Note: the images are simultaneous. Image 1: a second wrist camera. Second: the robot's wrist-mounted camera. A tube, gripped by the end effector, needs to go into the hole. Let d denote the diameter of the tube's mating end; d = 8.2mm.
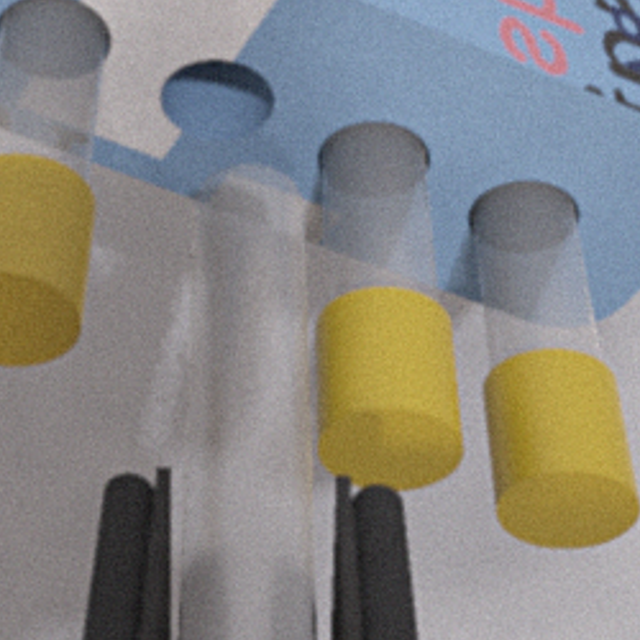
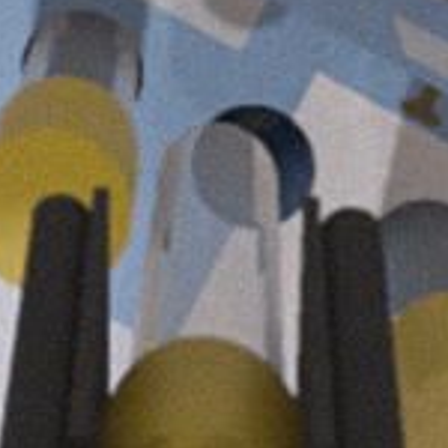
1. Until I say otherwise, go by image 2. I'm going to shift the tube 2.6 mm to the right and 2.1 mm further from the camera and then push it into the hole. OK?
Yes. It's already straight, so go ahead.
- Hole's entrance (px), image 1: [217, 100]
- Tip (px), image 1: [248, 196]
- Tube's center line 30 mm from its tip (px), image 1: [247, 591]
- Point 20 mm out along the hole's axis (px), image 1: [206, 313]
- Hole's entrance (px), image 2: [253, 166]
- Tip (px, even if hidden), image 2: [217, 179]
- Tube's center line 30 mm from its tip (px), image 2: [206, 379]
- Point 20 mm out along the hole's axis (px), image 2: [259, 287]
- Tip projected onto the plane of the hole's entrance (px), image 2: [217, 138]
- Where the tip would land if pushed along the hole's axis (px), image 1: [250, 118]
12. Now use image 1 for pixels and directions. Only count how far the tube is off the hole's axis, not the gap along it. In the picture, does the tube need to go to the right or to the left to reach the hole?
It needs to go to the left.
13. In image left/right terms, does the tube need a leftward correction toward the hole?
Yes
